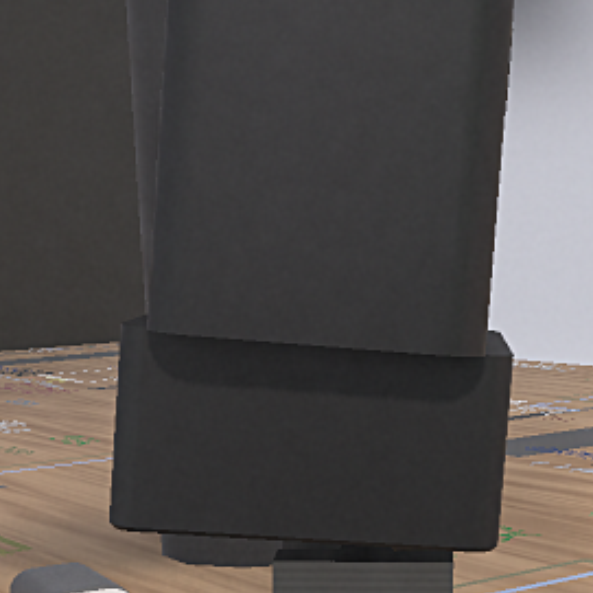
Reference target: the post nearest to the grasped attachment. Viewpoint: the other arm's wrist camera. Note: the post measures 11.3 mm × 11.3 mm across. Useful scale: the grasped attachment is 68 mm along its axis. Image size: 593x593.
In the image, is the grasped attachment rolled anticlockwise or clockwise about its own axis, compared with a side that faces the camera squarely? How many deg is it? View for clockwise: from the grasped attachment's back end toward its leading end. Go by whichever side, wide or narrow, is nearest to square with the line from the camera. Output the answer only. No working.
clockwise, 3°
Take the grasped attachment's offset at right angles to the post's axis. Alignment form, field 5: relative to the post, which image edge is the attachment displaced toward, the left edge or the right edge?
Left edge
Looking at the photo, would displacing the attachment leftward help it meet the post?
No
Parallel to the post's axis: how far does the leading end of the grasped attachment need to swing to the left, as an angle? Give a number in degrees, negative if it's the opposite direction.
-3
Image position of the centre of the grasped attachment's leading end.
(317,509)
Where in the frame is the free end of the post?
(366,544)
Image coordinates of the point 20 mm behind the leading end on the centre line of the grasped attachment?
(339,206)
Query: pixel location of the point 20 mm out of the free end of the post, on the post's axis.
(372,242)
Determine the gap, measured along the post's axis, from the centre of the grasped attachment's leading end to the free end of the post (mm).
2.3 mm
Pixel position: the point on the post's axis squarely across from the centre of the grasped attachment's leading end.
(367,510)
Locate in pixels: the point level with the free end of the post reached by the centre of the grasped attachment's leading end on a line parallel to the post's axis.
(316,543)
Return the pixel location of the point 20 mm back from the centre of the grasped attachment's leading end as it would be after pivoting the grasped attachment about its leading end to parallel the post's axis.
(322,205)
